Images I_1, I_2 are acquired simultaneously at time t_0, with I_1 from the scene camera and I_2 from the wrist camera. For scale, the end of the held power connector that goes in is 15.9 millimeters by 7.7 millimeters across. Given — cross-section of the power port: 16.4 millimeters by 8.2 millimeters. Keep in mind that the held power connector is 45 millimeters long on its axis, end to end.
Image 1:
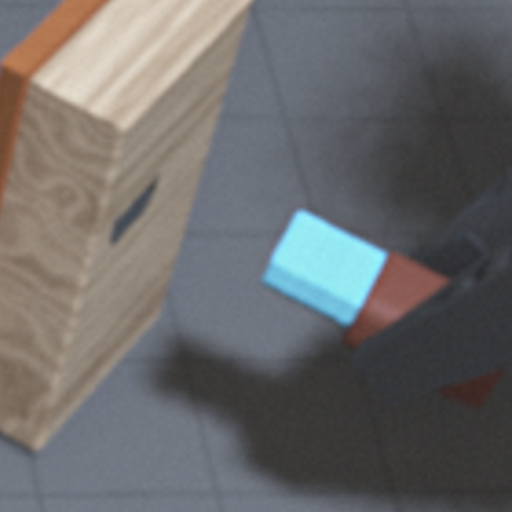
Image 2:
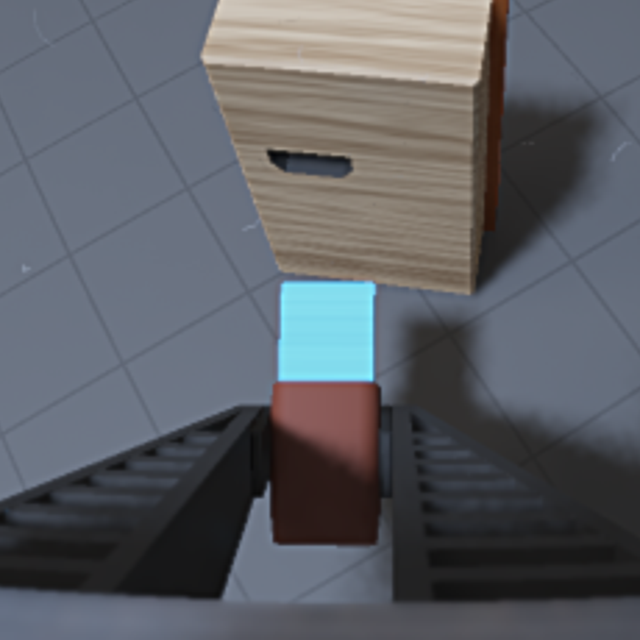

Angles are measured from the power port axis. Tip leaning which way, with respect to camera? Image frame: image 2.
Toward the camera.
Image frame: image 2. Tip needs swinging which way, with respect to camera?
Away from the camera.
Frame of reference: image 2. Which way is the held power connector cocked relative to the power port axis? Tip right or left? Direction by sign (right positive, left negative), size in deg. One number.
-10
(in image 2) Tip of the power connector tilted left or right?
Left
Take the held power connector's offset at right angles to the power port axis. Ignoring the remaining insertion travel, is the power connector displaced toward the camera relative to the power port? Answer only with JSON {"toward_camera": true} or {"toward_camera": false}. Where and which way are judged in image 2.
{"toward_camera": true}
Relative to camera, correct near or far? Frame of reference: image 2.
Far
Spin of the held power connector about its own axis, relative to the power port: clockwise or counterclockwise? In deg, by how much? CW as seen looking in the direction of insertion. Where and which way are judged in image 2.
4 degrees clockwise
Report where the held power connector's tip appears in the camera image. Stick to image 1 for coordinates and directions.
(277, 250)
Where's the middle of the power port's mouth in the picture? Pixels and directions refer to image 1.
(132, 213)
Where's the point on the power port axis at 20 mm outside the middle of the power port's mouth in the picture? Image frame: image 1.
(228, 264)
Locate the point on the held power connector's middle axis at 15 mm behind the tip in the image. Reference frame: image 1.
(352, 289)
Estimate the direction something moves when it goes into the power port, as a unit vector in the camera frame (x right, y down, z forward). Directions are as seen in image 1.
[-0.81, -0.50, 0.29]
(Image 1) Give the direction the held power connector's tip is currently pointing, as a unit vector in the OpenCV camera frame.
[-0.87, -0.47, 0.10]
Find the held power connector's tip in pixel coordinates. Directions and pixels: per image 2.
(329, 289)
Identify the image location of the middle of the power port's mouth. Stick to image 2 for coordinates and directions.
(310, 164)
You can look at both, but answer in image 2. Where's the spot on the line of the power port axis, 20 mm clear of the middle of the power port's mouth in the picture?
(289, 257)
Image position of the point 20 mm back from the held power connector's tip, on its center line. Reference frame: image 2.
(327, 400)
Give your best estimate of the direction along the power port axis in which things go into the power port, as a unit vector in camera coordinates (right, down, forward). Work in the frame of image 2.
[0.16, -0.91, 0.39]
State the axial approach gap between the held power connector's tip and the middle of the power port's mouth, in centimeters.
2.54
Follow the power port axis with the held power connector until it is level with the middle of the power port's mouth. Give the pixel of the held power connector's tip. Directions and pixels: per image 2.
(354, 167)
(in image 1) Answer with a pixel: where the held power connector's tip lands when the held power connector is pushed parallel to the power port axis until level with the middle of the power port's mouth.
(156, 186)
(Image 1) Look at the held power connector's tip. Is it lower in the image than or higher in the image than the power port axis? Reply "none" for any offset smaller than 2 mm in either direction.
higher
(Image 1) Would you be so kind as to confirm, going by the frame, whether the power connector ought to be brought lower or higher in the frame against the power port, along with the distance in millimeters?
Lower, 6.2 mm
